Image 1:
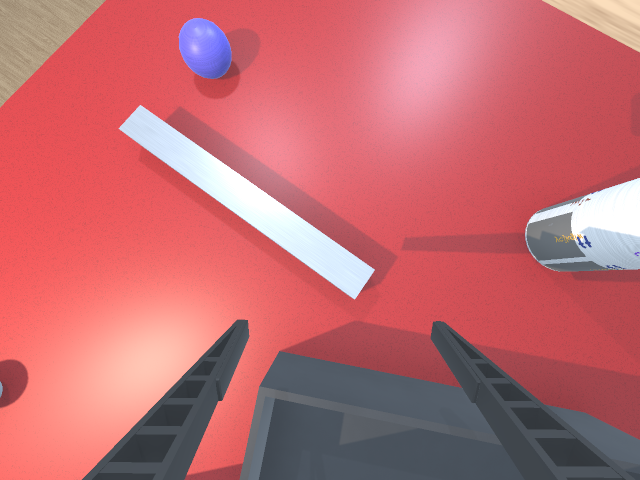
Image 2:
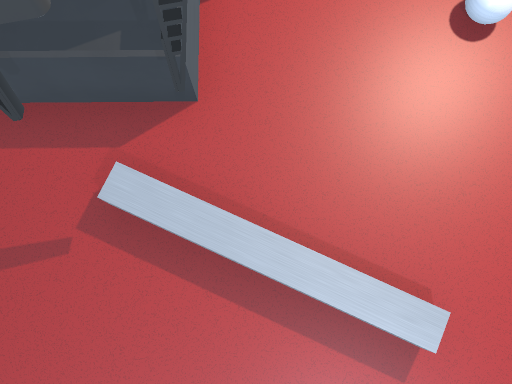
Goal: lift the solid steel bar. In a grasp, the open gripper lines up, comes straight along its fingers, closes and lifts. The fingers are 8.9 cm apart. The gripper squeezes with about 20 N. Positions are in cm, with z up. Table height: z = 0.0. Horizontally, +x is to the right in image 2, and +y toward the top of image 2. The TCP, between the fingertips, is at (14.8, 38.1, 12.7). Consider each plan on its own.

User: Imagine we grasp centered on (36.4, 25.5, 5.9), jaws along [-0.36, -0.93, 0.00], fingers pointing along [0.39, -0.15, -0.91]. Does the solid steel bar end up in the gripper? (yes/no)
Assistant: no

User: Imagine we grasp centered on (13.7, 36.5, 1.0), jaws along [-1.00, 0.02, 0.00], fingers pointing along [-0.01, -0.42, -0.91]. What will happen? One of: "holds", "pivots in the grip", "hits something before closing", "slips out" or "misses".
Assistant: slips out

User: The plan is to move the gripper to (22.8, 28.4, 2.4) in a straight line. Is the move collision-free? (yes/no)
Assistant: no

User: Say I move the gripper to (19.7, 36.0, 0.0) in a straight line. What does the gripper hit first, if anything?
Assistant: The solid steel bar
